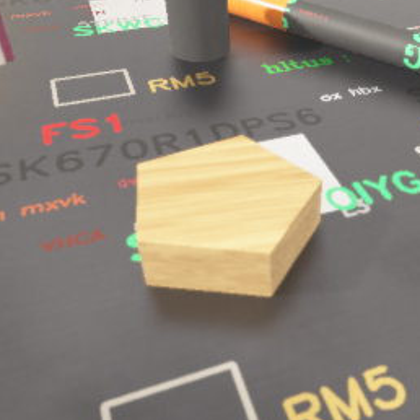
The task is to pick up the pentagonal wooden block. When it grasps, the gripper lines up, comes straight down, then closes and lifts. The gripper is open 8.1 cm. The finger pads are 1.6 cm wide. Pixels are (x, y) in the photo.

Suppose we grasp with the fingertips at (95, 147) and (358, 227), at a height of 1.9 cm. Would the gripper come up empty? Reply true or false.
true
